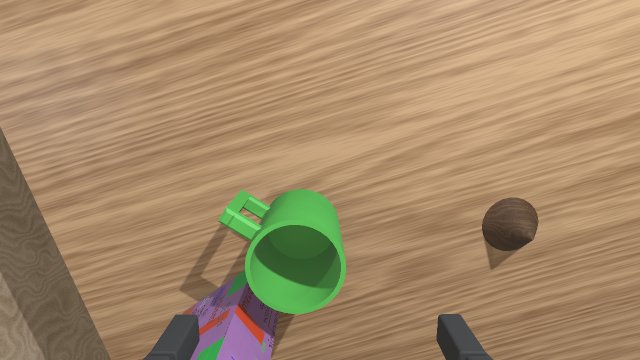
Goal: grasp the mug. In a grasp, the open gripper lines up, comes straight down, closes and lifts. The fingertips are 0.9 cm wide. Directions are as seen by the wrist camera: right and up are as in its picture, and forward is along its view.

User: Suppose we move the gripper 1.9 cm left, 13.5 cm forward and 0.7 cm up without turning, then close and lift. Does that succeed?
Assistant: Yes.
